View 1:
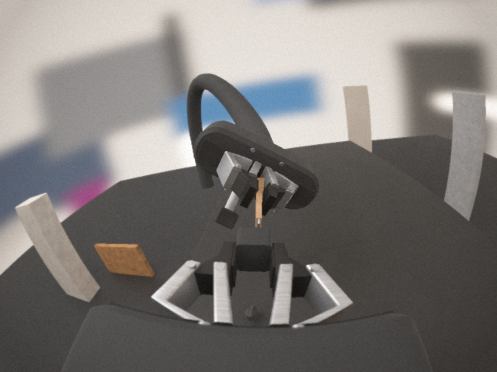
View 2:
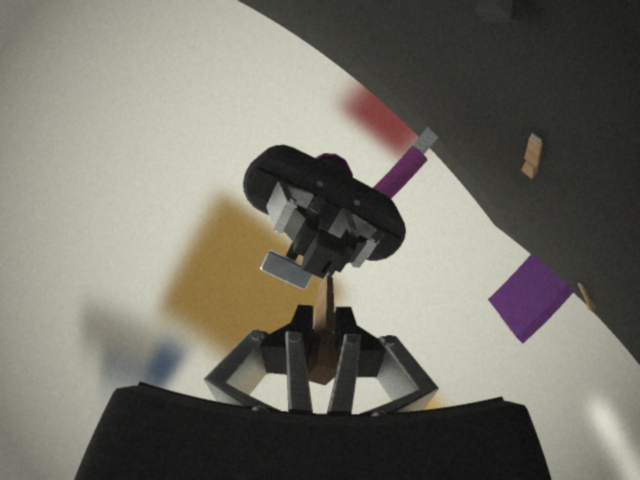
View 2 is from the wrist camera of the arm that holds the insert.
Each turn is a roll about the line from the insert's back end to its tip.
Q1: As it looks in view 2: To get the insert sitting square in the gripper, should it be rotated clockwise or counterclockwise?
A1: counterclockwise
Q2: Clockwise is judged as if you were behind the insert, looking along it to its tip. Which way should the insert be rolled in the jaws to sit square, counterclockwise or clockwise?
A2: counterclockwise
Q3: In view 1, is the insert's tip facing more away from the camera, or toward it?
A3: toward
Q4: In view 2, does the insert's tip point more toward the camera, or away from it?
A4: away
